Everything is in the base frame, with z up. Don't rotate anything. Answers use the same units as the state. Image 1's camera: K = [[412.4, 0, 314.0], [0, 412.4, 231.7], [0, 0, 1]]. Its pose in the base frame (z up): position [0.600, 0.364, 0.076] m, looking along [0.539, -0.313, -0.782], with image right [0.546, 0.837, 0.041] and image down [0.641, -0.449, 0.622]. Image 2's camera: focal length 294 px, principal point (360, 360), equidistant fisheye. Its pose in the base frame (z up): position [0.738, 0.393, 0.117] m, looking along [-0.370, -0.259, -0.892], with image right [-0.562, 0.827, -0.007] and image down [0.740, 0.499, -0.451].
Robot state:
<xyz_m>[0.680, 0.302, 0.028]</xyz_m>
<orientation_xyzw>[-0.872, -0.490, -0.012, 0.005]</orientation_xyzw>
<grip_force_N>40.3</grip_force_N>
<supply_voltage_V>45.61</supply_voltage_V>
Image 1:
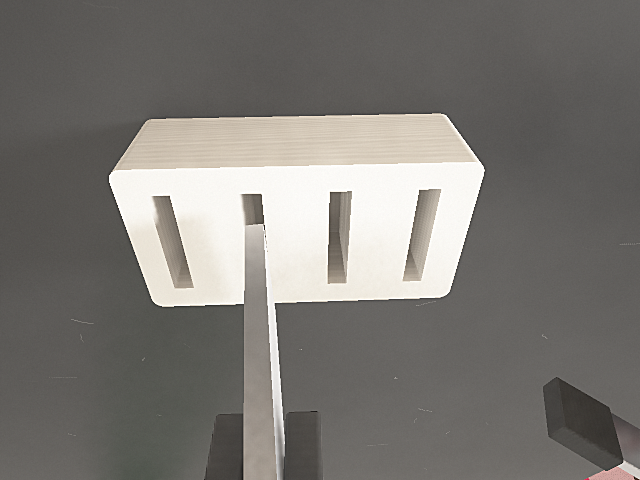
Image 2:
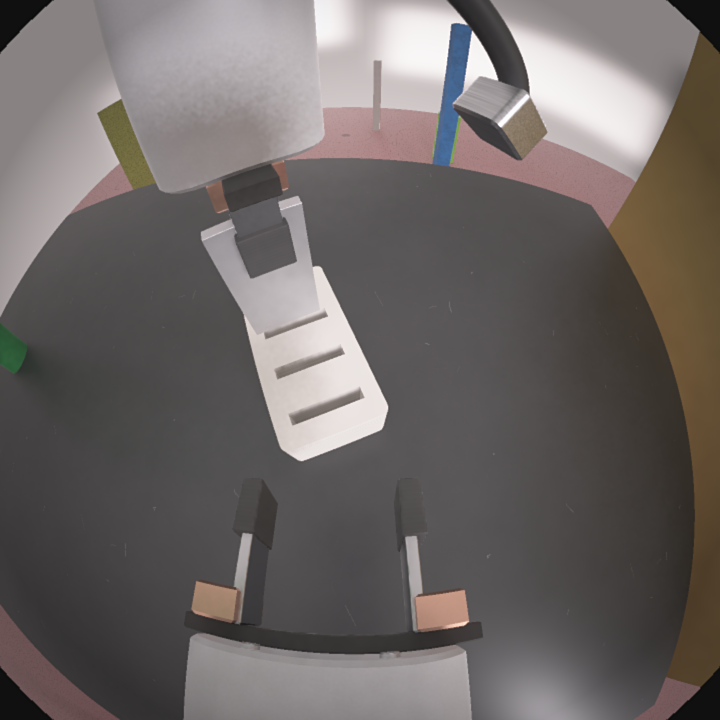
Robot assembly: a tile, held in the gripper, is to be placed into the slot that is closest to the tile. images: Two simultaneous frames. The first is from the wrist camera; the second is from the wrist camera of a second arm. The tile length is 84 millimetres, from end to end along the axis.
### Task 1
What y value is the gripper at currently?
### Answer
0.302 m
